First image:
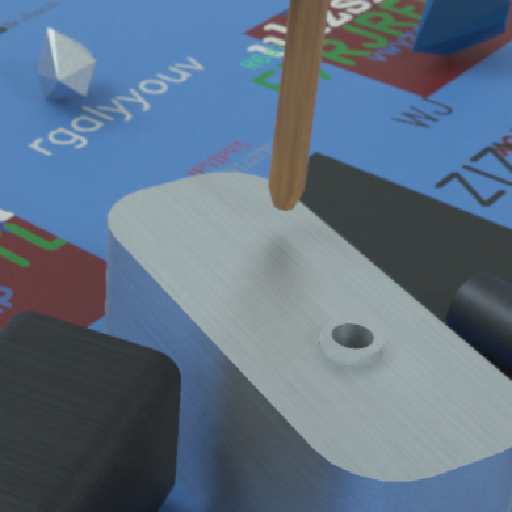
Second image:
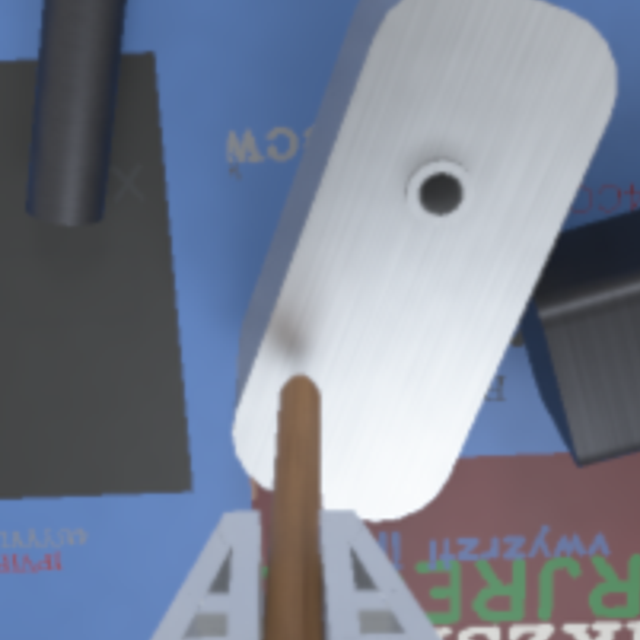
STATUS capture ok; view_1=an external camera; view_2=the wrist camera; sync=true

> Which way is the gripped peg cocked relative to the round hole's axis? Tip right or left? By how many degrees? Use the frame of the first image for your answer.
1.0° left
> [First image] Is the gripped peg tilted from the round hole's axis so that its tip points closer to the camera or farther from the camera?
closer
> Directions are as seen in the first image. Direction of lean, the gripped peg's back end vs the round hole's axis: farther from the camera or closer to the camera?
farther
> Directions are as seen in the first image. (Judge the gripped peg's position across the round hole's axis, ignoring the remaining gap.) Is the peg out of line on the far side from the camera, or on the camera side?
On the far side from the camera, 29 mm.
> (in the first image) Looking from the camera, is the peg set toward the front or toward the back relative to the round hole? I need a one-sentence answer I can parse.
It is set toward the back.
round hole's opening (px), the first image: (352, 336)
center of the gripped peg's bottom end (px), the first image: (283, 204)
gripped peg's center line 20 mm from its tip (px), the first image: (298, 89)
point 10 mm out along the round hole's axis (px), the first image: (361, 277)
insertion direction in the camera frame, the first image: [0.04, 0.83, 0.56]
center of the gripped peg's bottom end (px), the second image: (300, 385)
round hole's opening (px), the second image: (441, 194)
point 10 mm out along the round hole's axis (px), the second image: (453, 217)
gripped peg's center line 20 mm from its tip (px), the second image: (298, 461)
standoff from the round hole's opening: 2 mm
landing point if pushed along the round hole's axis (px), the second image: (299, 379)
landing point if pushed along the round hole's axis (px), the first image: (282, 215)
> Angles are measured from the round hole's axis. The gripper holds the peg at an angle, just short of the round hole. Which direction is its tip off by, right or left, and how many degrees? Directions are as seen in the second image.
Right, 2.3 degrees
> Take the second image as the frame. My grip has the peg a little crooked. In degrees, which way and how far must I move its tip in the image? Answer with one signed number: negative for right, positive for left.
2.3°
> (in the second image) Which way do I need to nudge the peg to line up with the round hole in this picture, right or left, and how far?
Right, 24 mm
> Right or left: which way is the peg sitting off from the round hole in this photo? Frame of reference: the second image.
left
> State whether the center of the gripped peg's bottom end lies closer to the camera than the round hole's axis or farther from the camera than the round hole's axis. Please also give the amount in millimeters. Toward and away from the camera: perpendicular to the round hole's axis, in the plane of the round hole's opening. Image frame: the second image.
21 mm farther
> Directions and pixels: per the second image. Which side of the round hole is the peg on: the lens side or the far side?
the far side
